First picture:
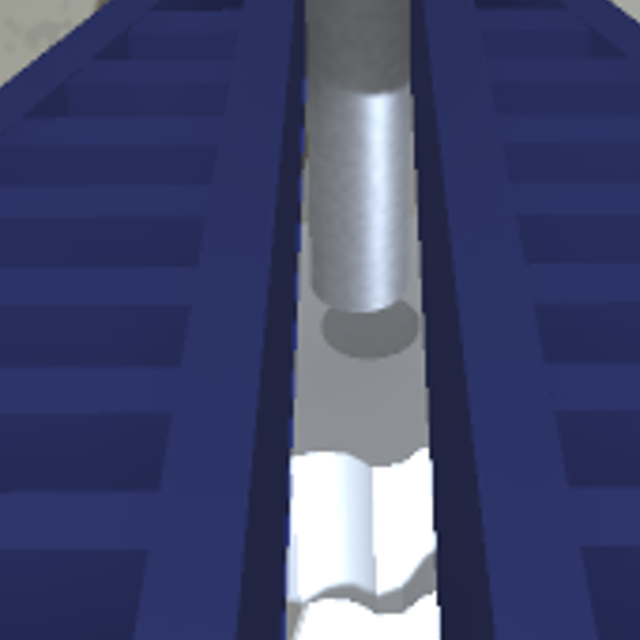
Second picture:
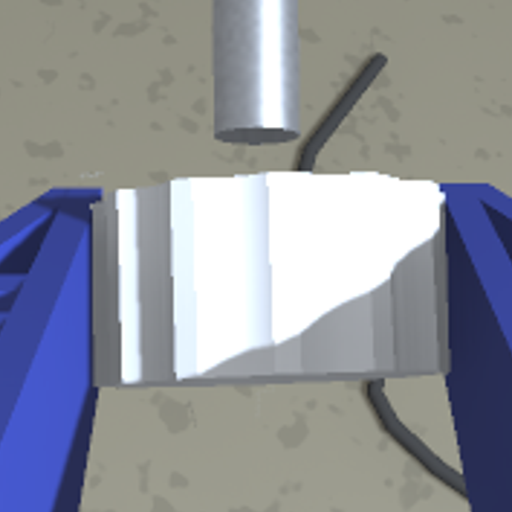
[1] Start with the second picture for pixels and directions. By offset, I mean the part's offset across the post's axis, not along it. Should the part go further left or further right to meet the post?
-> left
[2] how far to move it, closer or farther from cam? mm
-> closer, 1.1 mm
